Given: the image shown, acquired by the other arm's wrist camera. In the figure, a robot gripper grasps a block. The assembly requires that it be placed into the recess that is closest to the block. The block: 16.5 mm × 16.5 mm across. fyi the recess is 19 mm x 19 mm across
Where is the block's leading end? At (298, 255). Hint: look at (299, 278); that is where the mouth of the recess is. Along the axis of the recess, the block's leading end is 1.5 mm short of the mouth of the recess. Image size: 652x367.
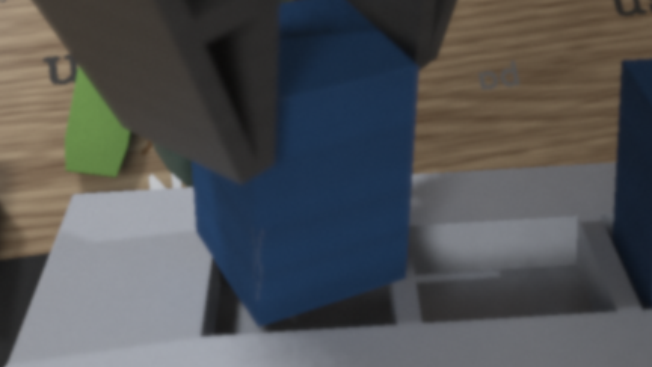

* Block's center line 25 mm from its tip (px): (298, 47)
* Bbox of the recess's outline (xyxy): [200, 227, 397, 337]
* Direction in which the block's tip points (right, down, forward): [-0.03, 0.83, 0.55]
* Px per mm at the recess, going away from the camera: 5.1
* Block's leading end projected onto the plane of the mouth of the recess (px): (299, 267)
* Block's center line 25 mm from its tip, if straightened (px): (280, 31)

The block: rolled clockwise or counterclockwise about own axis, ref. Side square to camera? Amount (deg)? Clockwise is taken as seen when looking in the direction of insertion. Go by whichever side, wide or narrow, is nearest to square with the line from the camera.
Counterclockwise, 25 degrees

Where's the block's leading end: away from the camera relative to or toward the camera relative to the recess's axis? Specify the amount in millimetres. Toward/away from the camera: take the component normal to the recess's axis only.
Away, 2 mm

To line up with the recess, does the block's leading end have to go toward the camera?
Yes

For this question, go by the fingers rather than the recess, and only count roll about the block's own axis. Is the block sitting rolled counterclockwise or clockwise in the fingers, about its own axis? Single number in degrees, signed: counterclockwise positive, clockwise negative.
-24

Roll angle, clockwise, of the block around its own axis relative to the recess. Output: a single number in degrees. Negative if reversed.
-25

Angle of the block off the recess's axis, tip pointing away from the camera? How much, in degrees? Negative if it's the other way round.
9
